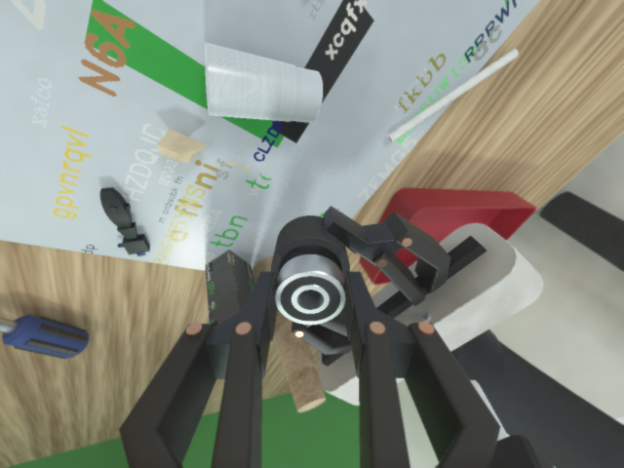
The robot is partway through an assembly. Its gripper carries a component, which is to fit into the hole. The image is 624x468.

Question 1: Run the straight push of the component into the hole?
Yes. It's lined up and straight, so push it straight in.
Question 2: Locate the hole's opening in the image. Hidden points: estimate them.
(310, 271)
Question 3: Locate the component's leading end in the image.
(310, 281)
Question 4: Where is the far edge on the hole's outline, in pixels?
(310, 295)
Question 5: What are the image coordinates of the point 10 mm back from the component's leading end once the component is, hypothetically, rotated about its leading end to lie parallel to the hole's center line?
(310, 297)
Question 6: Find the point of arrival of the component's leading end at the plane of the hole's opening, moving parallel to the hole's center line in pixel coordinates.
(310, 271)
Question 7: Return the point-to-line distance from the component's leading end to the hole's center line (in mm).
0.1 mm
